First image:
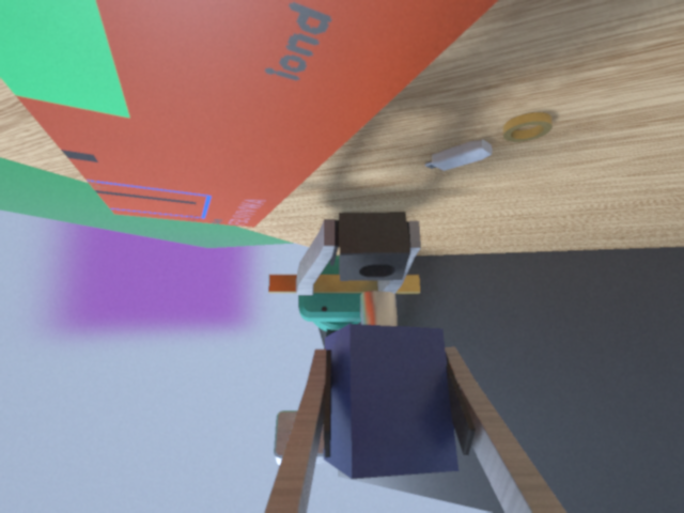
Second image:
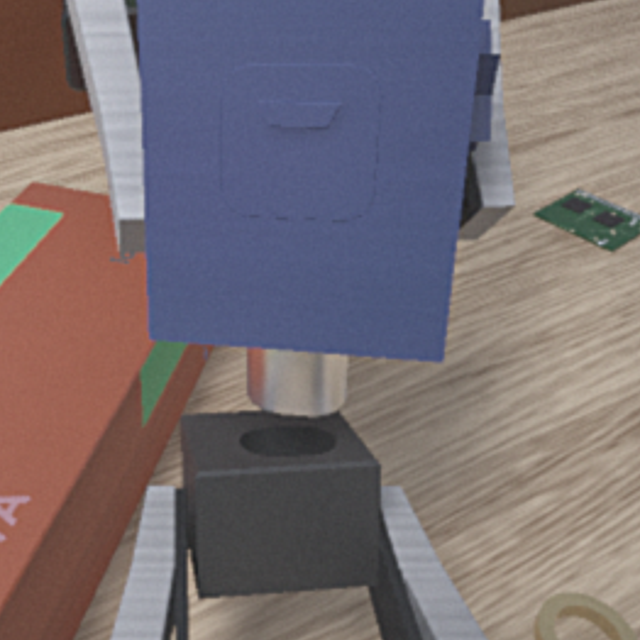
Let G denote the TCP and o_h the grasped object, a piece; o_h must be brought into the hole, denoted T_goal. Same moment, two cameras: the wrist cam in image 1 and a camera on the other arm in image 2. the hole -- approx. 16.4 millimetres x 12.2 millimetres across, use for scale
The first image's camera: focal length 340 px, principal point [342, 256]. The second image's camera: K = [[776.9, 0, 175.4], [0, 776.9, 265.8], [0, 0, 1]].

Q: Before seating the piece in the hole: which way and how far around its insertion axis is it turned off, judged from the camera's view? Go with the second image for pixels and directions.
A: clockwise 17°
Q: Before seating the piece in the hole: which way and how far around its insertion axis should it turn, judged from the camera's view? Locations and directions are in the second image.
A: counterclockwise 17°
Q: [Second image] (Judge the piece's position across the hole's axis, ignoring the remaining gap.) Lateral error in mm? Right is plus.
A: 1.1 mm
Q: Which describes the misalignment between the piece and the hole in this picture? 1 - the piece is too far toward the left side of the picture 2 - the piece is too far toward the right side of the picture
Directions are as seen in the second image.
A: 2
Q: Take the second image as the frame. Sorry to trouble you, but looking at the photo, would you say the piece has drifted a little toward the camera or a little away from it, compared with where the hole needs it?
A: toward
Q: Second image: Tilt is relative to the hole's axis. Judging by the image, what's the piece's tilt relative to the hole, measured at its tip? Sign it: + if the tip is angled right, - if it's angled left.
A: -2°
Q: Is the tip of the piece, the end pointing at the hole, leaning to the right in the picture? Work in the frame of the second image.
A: No
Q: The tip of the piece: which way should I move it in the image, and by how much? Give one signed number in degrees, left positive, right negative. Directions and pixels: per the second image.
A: -2°
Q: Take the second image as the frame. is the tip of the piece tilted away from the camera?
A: yes
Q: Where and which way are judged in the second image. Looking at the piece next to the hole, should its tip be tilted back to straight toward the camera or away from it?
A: Its tip should be tilted back toward the camera.
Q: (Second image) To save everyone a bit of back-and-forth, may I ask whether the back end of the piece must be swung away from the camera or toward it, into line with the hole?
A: Away
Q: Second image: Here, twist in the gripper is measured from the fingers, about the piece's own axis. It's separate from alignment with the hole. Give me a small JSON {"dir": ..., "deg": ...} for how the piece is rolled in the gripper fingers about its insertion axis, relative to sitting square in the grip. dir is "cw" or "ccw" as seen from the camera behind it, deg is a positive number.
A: {"dir": "cw", "deg": 17}
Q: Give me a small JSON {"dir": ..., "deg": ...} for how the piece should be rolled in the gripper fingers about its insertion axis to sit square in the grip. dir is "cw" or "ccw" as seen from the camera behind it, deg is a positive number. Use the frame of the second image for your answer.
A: {"dir": "ccw", "deg": 17}
